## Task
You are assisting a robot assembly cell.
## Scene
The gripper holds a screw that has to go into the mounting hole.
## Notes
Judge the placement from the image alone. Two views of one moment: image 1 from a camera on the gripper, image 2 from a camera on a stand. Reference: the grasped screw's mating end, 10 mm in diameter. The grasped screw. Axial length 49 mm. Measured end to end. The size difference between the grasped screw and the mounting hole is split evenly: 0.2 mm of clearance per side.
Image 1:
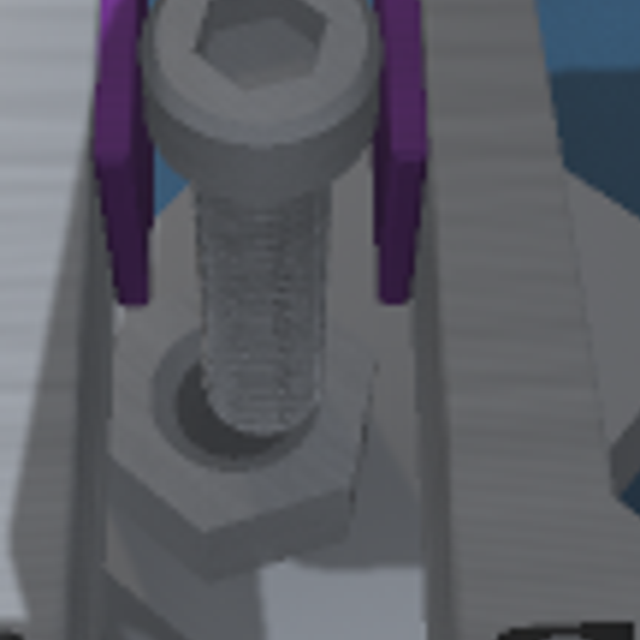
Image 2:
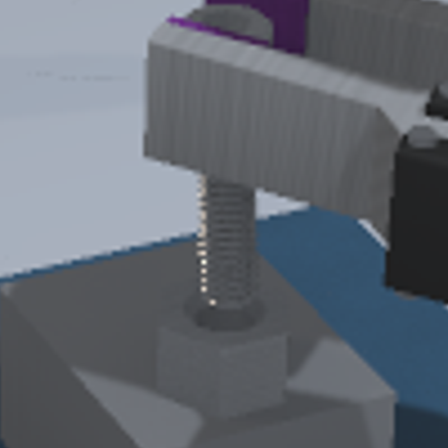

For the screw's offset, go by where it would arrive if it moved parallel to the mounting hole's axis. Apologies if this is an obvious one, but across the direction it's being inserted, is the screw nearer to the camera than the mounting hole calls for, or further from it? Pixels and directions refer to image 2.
further
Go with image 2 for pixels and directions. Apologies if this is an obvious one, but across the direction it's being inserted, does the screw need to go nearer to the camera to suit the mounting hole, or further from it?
nearer
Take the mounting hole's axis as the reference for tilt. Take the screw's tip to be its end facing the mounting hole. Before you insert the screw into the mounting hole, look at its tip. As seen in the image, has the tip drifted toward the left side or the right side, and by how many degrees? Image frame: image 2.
The right side, 2 degrees
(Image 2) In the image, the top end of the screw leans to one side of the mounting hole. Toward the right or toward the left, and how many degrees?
Toward the left, 2°
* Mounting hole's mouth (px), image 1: (235, 394)
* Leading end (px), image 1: (263, 384)
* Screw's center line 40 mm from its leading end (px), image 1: (261, 118)
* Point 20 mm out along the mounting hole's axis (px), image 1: (230, 288)
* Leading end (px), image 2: (229, 294)
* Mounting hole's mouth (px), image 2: (224, 309)
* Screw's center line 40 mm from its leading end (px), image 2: (226, 76)
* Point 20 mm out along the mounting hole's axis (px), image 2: (227, 204)
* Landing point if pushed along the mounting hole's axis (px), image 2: (228, 302)
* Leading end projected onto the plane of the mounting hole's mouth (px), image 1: (263, 392)
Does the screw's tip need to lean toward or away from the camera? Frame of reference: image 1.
It needs to lean away from the camera.
